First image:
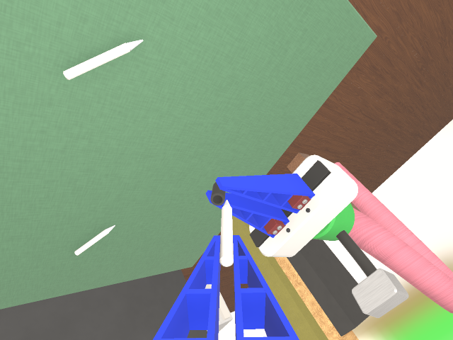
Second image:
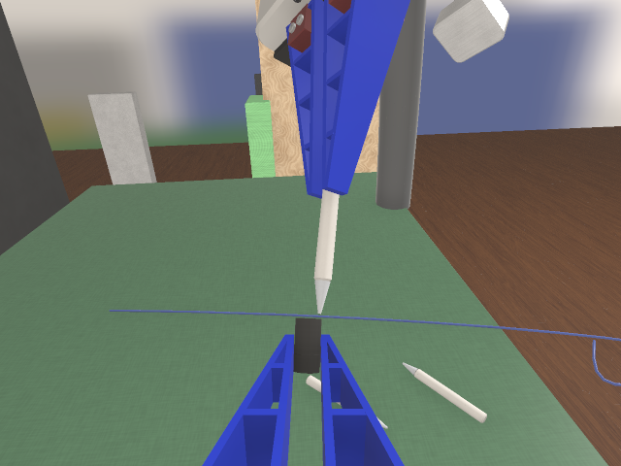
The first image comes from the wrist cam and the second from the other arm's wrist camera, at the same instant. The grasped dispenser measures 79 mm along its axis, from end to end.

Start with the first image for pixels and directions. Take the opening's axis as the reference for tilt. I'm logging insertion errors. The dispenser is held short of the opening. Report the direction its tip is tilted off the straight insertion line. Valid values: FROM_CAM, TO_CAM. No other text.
FROM_CAM
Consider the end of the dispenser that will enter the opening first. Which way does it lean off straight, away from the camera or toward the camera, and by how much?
Away from the camera, 3°
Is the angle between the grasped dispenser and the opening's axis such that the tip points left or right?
left
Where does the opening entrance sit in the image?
(217, 199)
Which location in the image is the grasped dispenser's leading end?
(226, 200)
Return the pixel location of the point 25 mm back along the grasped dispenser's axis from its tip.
(226, 215)
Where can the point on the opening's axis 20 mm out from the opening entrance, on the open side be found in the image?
(216, 211)
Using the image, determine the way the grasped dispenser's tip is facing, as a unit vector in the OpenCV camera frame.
[0.00, -0.36, 0.93]
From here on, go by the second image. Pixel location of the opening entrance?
(308, 318)
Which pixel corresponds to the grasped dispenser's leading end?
(319, 313)
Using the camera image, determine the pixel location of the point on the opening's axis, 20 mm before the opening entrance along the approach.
(310, 276)
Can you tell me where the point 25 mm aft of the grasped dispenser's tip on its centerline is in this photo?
(324, 260)
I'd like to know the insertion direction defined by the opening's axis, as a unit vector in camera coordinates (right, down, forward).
[-0.04, 0.97, -0.22]
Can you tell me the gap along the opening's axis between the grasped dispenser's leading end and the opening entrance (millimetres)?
2.3
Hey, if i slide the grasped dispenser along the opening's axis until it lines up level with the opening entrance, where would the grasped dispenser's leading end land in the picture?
(319, 318)
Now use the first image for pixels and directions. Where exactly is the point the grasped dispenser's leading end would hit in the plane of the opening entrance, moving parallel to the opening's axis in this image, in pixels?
(227, 199)
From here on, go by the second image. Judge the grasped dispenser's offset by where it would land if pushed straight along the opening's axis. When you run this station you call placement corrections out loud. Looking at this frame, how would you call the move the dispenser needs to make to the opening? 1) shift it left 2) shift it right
1
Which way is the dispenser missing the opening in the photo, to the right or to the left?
It's missing it to the right.
